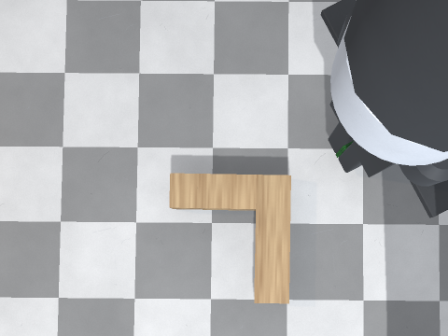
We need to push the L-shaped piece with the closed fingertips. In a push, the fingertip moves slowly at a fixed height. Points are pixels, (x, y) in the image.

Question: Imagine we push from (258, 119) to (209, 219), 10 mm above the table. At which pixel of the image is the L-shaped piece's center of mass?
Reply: (248, 219)

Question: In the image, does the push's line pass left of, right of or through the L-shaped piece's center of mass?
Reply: Left of it

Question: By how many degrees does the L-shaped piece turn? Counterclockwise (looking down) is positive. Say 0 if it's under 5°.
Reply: 38
